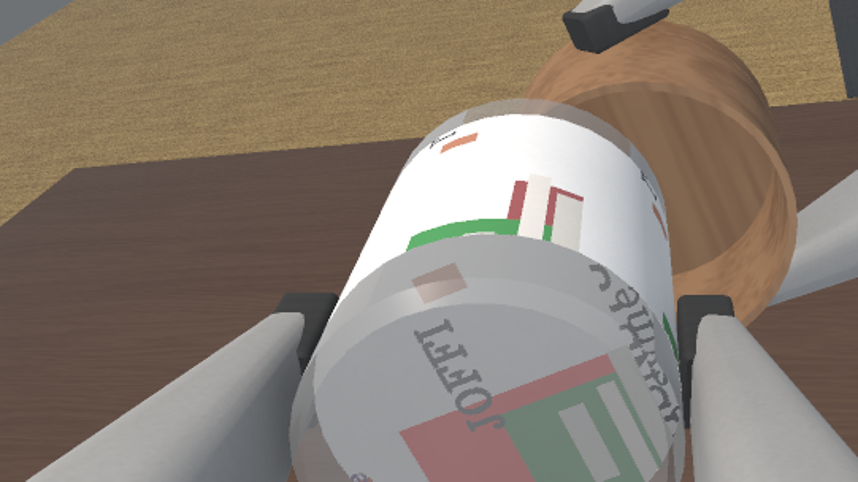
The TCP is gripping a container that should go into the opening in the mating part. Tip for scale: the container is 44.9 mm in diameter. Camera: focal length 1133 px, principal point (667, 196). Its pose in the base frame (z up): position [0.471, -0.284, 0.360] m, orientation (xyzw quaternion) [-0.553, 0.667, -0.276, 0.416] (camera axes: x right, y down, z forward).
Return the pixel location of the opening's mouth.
(643, 229)
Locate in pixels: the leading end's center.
(530, 224)
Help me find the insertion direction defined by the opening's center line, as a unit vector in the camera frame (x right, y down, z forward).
[-0.01, -0.39, 0.92]
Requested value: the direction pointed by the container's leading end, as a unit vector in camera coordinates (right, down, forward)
[-0.04, -0.40, 0.92]
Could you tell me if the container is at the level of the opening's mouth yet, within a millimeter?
No
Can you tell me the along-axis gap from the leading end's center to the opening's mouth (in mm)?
5 mm
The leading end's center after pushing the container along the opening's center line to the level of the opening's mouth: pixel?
(533, 212)
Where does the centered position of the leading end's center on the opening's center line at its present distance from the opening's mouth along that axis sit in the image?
(643, 241)
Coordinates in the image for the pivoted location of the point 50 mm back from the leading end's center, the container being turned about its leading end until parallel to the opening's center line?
(489, 392)
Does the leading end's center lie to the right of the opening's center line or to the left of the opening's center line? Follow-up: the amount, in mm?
Left, 19 mm
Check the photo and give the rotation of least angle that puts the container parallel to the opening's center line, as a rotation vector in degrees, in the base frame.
[0, 0, -1]
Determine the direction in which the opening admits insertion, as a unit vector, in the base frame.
[0.99, 0.00, -0.13]
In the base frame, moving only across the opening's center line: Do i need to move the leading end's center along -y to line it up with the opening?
Yes
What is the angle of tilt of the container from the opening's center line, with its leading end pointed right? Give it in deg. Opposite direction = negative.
-1
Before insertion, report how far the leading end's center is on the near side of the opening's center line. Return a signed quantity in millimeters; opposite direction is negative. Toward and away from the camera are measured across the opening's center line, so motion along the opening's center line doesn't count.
1
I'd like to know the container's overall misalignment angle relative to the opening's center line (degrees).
1°
